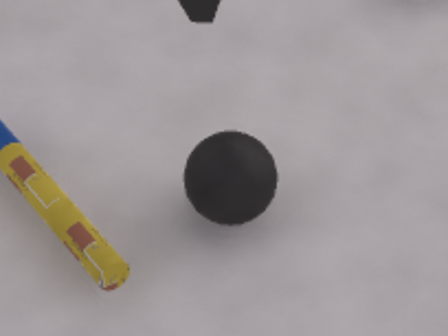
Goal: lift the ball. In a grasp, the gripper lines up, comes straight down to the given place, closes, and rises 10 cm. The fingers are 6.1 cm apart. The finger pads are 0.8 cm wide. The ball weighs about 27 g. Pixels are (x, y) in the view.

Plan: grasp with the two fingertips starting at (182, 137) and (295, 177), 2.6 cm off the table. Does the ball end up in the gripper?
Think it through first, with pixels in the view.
Way in: clear.
The fingers overlap it by 1.7 cm from their tips.
Width at the pads: 3.9 cm
Once gripped, the pads press on it about 20° from head-on.
Weight: about 27 g
Center of mass: (230, 178), 1.1 cm horizontally from the middle of where it's gripped
The pads can hold that.
Answer: Yes
